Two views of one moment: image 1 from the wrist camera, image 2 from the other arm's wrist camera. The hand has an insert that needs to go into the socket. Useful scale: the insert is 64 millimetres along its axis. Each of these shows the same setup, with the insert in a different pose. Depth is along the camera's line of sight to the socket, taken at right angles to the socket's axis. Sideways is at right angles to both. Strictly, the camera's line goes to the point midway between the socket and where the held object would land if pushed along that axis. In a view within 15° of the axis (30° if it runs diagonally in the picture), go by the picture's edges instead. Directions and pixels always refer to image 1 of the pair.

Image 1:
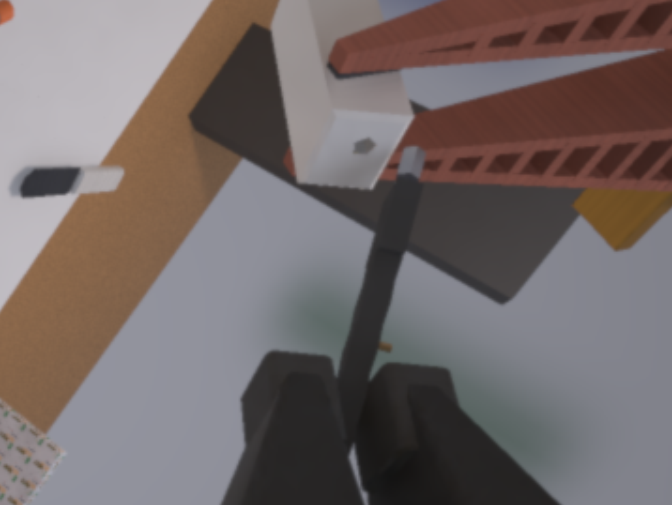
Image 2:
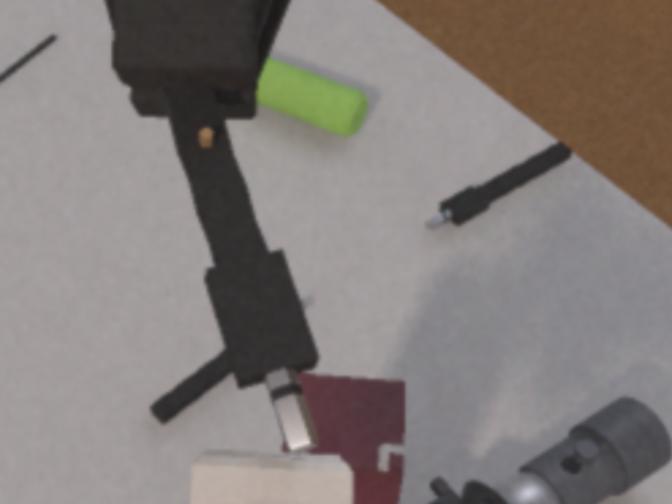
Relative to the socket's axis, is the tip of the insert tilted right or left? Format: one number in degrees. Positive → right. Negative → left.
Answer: 23
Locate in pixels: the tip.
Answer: (414, 151)
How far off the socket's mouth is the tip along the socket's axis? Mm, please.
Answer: 1.6 mm

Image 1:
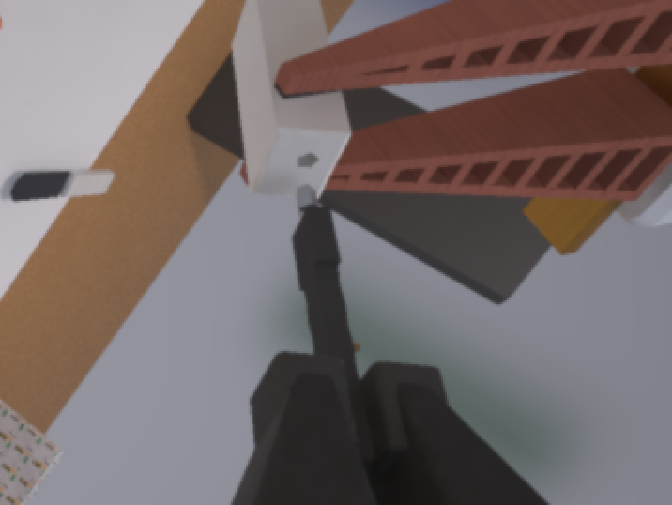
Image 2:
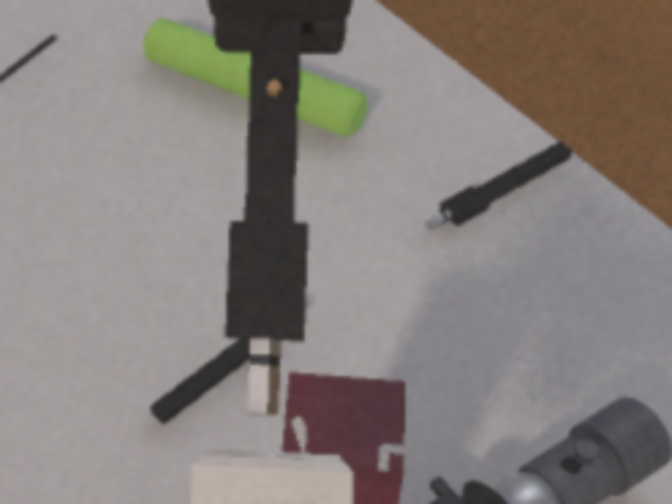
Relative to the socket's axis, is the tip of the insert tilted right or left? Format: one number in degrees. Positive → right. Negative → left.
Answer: 0
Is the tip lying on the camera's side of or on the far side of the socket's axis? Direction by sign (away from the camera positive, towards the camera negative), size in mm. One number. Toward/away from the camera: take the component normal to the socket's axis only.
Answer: 3.2
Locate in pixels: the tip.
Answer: (304, 189)
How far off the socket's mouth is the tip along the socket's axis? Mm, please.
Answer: 4.9 mm

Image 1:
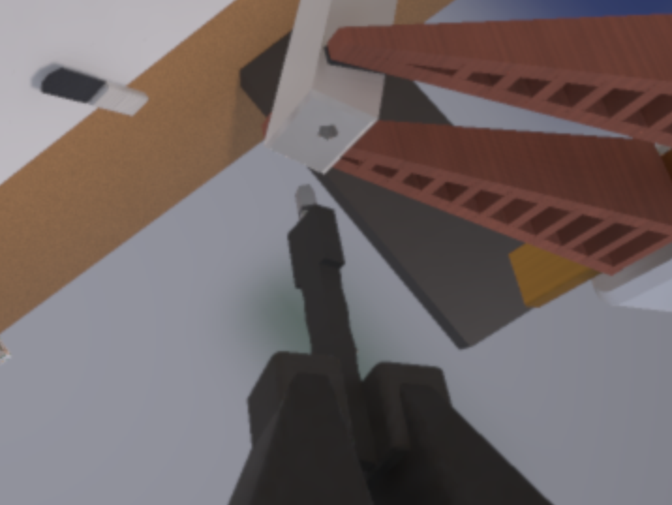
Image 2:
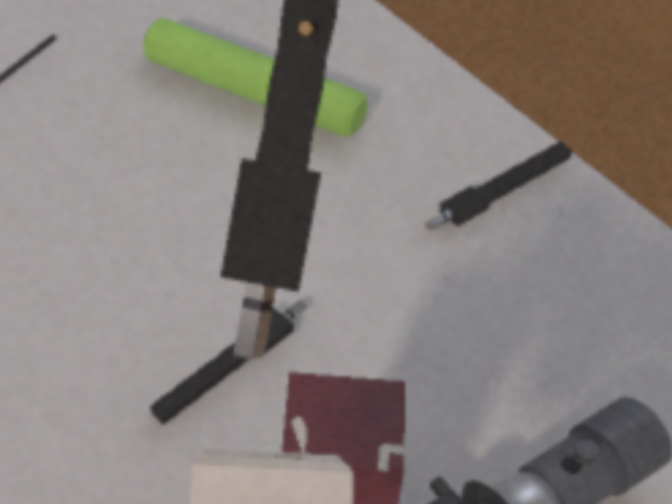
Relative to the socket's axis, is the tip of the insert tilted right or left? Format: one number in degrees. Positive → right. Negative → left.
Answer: -15
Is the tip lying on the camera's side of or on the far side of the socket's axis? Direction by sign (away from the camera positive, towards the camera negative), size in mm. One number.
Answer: 5.2
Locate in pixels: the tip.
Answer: (304, 189)
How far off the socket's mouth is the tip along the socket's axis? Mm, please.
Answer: 12.1 mm

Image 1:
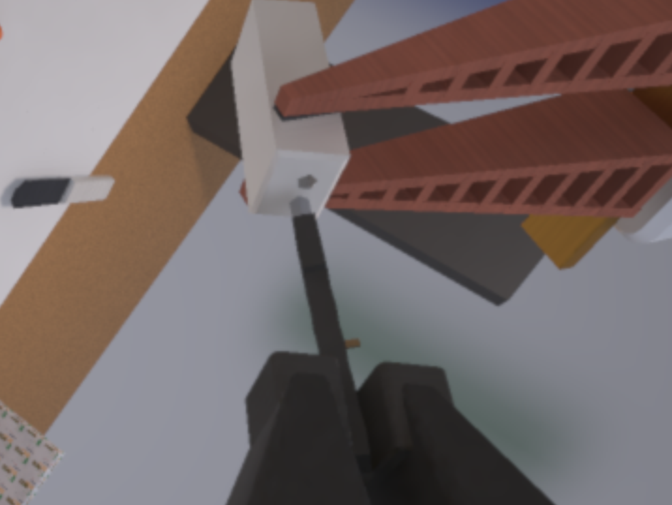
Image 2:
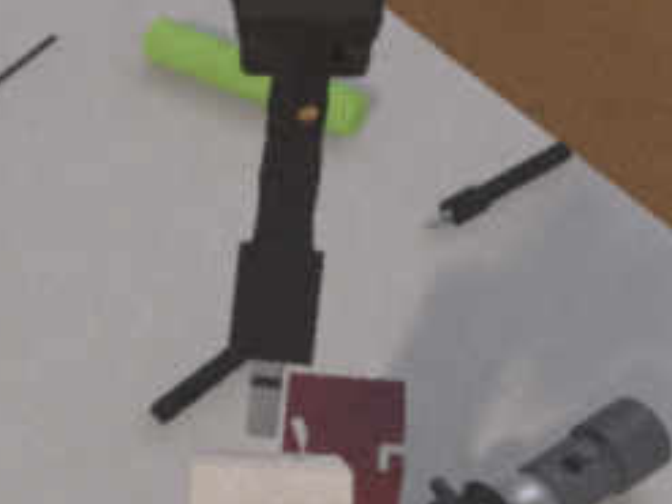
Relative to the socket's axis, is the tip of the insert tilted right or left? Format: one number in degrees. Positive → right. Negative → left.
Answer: -2
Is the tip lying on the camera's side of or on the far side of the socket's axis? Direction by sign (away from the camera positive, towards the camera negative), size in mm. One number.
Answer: 2.9
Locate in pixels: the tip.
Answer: (299, 201)
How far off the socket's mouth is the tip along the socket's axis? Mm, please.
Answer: 2.3 mm

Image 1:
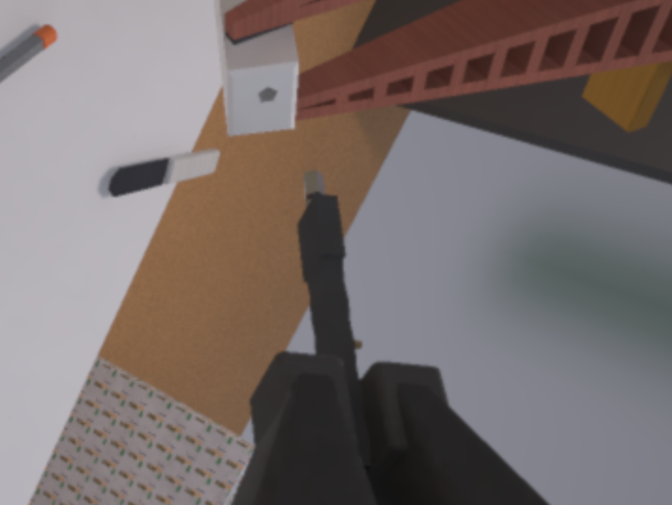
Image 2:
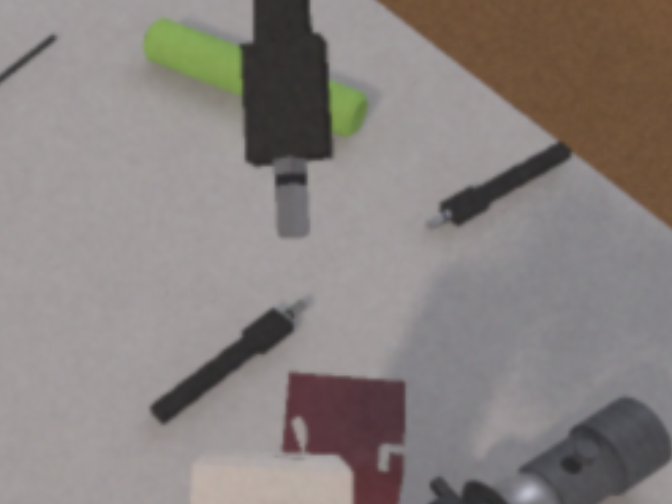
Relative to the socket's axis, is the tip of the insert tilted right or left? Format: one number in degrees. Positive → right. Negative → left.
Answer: 2
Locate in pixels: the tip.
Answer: (311, 175)
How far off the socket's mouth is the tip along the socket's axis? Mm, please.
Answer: 26.3 mm
